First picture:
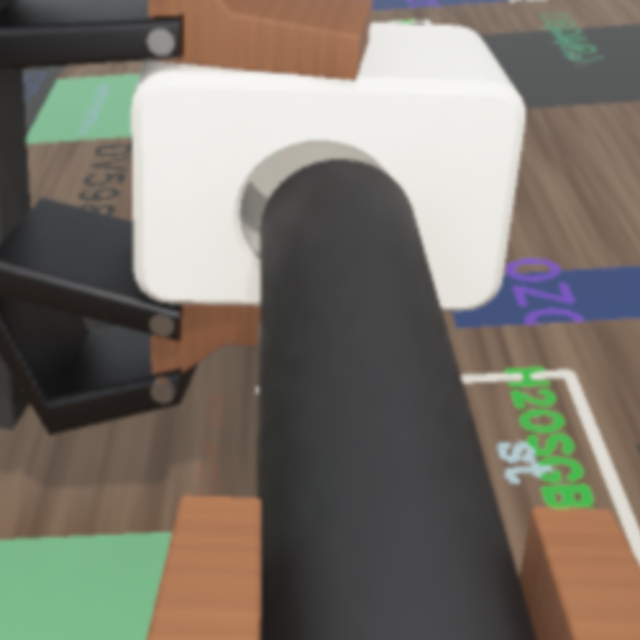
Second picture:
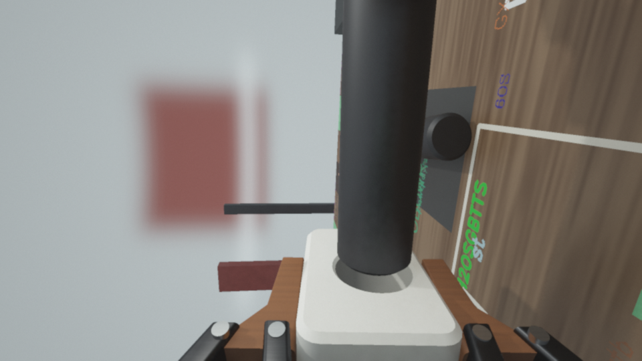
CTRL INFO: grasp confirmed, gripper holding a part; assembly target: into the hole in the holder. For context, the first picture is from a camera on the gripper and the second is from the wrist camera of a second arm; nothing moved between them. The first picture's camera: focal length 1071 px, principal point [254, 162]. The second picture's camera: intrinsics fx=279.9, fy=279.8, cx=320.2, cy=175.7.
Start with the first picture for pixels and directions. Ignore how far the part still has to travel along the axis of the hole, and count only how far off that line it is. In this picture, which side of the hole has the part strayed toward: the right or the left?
It has strayed toward the right.

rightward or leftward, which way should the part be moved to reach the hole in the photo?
leftward

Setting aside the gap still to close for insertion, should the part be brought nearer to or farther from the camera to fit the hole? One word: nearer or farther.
nearer

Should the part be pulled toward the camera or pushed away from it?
pulled

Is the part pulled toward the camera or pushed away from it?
pushed
